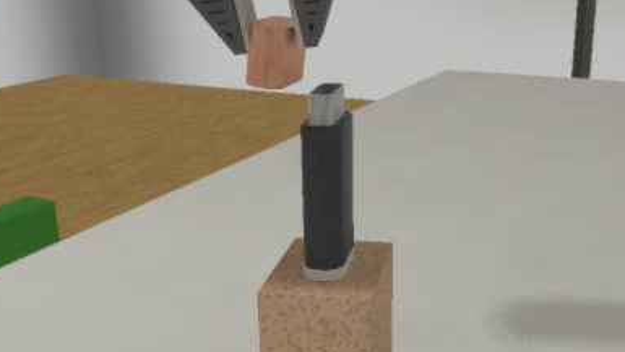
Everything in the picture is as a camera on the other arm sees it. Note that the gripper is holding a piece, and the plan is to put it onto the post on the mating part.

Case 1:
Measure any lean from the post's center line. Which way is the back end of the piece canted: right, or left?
It's canted right.
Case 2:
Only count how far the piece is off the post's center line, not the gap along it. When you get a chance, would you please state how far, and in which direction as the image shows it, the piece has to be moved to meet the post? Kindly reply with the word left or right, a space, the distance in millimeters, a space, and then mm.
right 17 mm
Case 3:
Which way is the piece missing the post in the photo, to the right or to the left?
It's missing it to the left.
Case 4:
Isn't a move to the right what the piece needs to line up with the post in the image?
Yes
